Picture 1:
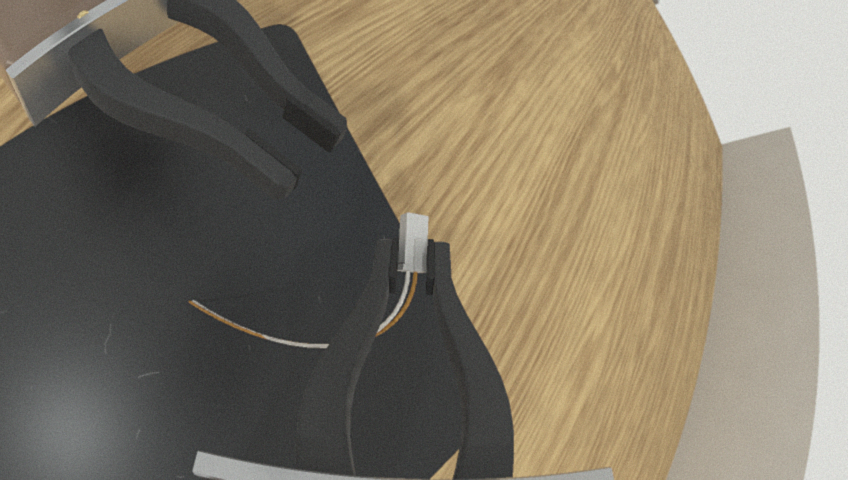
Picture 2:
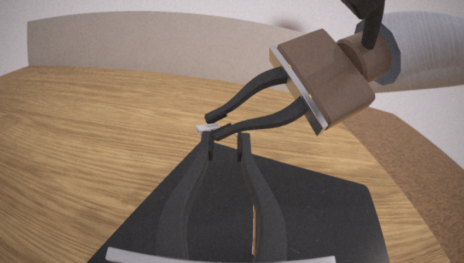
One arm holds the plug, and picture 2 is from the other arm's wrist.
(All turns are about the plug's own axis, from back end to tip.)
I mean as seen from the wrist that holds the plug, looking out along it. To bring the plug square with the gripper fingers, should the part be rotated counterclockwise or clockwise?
Counterclockwise
